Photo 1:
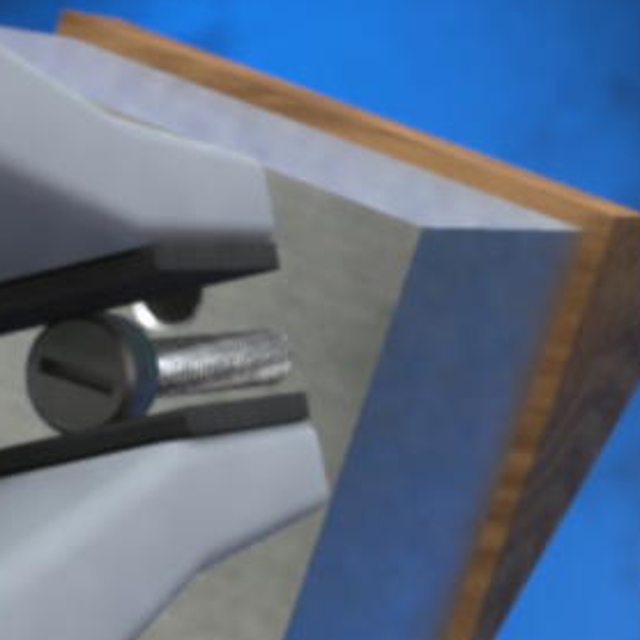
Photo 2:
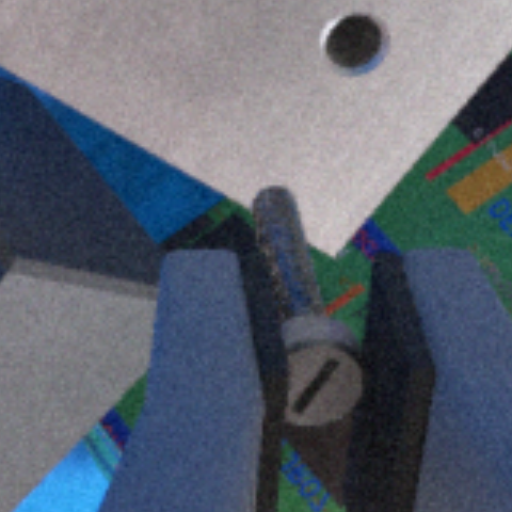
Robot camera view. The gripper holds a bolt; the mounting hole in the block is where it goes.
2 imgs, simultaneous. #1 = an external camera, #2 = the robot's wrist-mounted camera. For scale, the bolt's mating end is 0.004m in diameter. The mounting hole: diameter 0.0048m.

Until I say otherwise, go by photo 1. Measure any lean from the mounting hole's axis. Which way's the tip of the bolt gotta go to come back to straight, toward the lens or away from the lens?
Away
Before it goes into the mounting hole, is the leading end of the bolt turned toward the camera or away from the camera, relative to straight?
toward
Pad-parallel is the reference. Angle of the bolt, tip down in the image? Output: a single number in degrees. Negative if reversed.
0
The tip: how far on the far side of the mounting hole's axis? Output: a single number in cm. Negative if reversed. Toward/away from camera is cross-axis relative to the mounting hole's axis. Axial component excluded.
-1.15
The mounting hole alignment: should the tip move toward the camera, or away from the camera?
away
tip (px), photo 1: (268, 357)
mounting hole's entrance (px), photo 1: (167, 293)
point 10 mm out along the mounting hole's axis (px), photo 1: (104, 295)
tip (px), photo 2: (273, 204)
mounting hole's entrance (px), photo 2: (354, 44)
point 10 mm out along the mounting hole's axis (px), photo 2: (372, 99)
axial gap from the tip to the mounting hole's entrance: 0.81 cm
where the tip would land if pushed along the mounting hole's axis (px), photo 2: (264, 157)
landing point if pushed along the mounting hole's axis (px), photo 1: (314, 353)
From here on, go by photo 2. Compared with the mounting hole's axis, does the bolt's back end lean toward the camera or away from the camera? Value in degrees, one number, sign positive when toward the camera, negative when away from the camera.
1
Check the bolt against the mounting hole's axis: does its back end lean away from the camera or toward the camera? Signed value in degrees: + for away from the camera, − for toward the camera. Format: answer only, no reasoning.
-1
